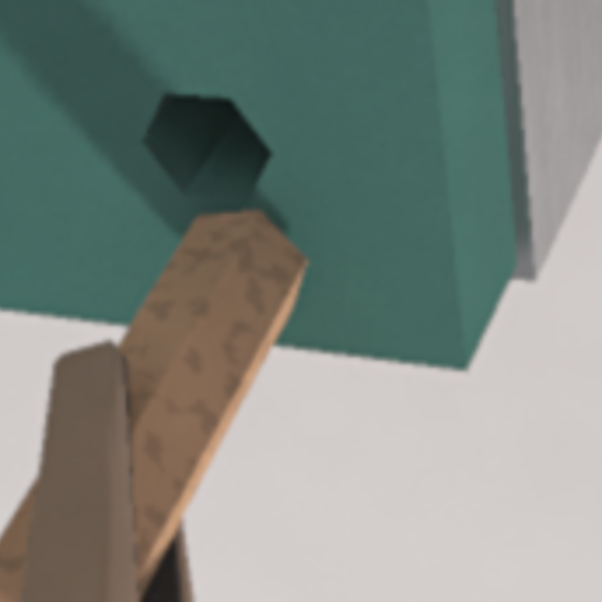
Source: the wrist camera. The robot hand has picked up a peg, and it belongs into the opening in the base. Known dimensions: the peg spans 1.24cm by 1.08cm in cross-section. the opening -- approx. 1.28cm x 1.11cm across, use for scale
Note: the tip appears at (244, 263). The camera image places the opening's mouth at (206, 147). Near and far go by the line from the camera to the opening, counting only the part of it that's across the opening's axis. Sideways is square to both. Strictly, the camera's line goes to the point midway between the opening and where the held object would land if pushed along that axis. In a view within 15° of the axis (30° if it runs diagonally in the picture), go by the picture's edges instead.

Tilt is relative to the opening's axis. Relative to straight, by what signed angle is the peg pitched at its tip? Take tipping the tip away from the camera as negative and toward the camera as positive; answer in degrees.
-5°
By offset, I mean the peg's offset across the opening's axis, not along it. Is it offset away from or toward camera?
Away
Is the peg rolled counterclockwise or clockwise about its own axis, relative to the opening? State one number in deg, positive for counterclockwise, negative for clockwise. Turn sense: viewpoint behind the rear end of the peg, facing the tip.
+9
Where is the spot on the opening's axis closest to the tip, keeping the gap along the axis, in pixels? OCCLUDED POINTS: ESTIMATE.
(198, 159)
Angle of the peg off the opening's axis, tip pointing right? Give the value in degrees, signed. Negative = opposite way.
-1
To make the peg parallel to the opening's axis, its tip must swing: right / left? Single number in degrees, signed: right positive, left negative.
+1
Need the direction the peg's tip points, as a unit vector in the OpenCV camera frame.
[0.39, -0.54, 0.74]
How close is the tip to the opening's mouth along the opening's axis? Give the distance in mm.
2.0 mm
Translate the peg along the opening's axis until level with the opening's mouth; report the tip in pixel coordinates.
(252, 251)
